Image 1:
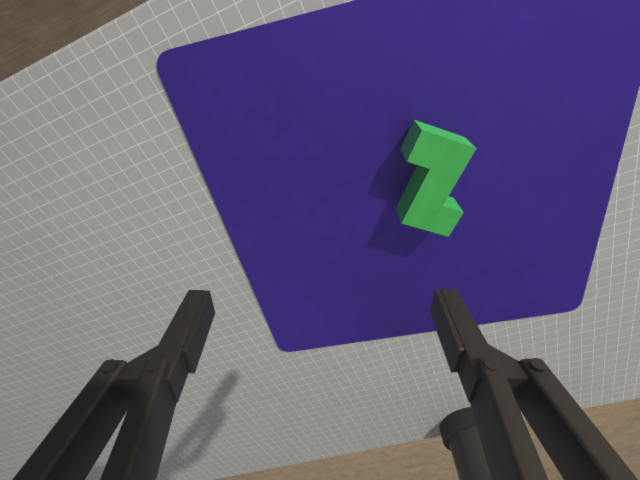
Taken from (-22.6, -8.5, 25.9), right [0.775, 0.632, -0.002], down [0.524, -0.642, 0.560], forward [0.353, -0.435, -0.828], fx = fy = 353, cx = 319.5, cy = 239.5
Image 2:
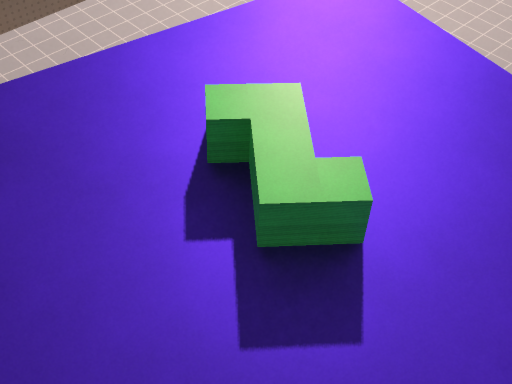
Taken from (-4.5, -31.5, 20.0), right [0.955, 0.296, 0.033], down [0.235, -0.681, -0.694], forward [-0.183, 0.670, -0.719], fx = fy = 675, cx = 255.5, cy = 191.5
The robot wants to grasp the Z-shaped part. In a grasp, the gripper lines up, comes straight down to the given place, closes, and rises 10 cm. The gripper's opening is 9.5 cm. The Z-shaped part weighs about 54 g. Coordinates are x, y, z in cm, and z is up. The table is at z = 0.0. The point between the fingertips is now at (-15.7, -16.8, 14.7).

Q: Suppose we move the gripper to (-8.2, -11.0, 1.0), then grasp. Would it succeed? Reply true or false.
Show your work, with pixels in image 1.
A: Open fingertips: (383, 176) and (509, 175)
Their height above the table: 1.0 cm
Way in: clear.
The fingers overlap it by 1.5 cm from their tips.
Width at the pads: 2.7 cm
Once gripped, the pads press on it about 5° from head-on.
Weight: about 54 g
Center of mass: (432, 181), 0.3 cm horizontally from the middle of where it's gripped
The pads can hold that.
Answer: true

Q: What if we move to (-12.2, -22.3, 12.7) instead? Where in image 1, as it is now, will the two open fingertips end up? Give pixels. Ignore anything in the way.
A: (227, 357) and (389, 357)

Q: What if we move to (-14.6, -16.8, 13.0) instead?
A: (243, 286) and (438, 285)
